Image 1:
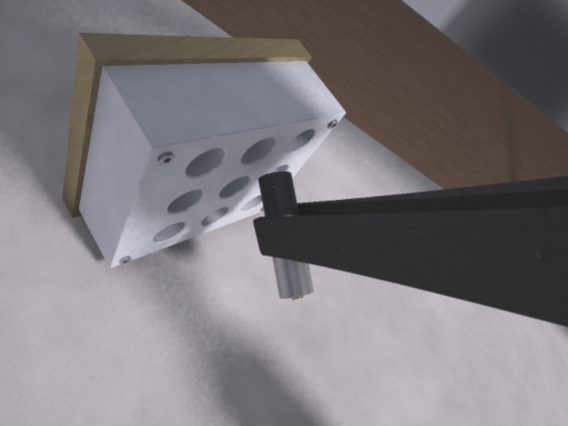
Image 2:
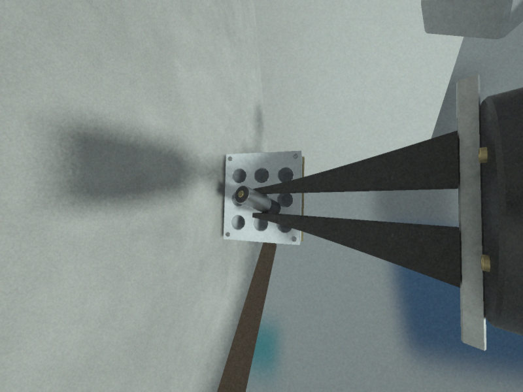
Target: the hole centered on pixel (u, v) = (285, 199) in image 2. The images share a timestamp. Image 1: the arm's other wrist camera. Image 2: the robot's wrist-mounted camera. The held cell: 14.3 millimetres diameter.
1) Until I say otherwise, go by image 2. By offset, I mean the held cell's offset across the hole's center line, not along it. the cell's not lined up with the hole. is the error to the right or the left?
to the left

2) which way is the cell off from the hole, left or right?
left

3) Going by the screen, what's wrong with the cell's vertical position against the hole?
It's low

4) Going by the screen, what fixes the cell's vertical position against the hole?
Bring it higher

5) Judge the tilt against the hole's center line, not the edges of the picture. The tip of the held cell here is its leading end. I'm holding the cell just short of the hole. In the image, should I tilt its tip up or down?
Up

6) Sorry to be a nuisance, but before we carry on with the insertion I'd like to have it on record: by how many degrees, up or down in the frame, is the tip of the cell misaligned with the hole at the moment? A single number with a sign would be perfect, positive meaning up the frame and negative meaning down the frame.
-14°

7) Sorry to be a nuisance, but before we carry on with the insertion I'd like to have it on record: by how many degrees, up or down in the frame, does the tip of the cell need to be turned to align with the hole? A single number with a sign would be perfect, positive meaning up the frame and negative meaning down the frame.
+14°

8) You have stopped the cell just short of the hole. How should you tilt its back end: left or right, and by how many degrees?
Right, 19°

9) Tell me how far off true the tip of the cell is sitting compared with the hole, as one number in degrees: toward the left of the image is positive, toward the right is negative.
-19°
